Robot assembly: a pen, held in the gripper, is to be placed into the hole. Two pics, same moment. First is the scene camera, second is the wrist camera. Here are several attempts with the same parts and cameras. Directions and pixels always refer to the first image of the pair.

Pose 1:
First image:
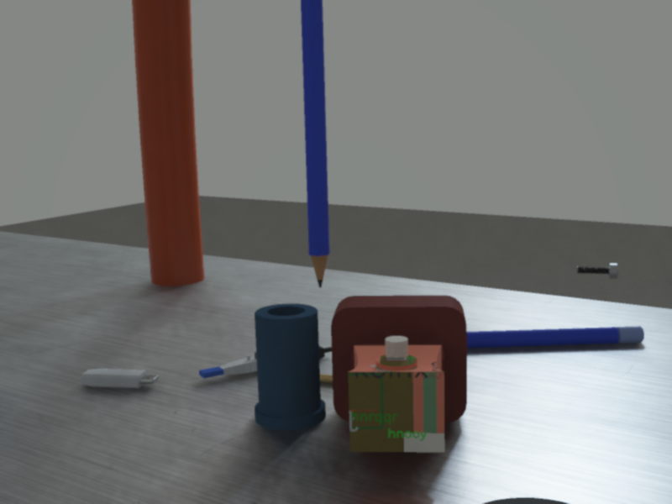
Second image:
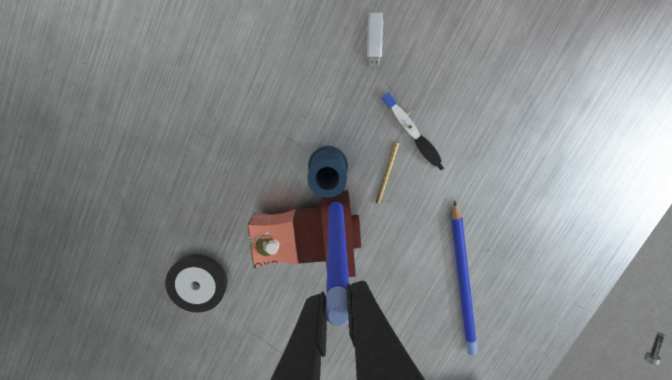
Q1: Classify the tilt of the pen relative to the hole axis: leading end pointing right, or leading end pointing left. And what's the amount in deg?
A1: 0°

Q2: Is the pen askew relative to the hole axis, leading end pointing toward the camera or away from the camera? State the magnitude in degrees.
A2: 0°

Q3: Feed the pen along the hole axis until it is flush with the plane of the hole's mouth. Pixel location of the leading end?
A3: (320, 308)

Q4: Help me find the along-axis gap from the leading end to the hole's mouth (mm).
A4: 9.4

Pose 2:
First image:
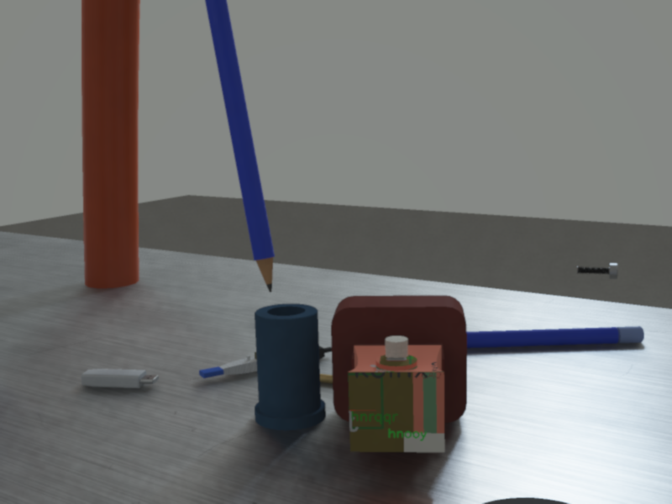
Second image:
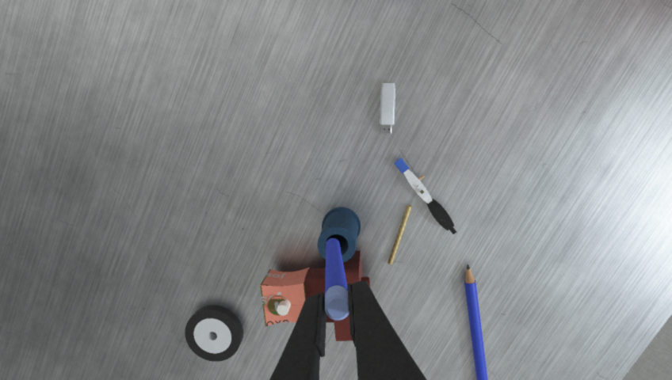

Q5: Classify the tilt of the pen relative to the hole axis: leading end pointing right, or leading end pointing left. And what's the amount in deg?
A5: 8° right

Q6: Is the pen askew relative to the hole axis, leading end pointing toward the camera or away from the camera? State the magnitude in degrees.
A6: 8° toward

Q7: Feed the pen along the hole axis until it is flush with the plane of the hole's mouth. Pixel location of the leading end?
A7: (271, 312)

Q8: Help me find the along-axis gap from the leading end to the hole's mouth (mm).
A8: 8.9

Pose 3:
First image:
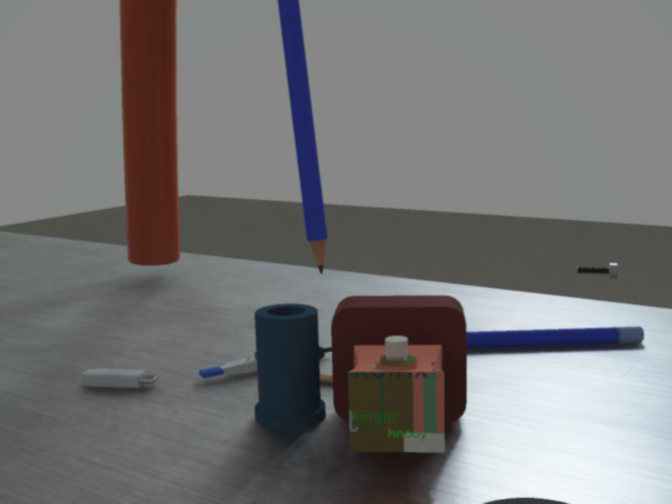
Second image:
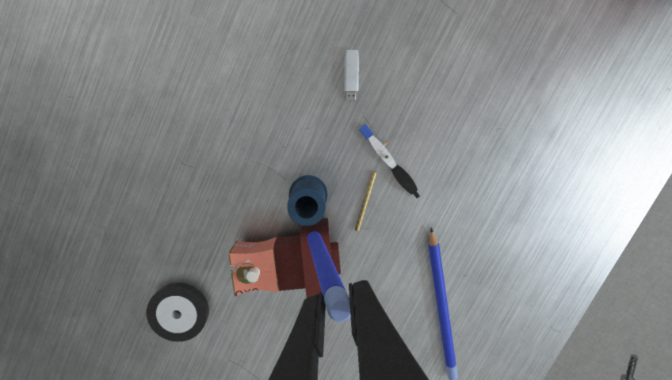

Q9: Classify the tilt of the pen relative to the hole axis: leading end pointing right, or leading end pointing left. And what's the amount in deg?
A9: 5° right

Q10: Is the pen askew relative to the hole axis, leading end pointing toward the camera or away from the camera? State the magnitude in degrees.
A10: 6° toward

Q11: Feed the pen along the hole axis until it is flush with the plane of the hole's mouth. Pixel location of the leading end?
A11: (322, 308)

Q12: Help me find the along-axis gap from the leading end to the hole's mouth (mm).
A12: 15.8
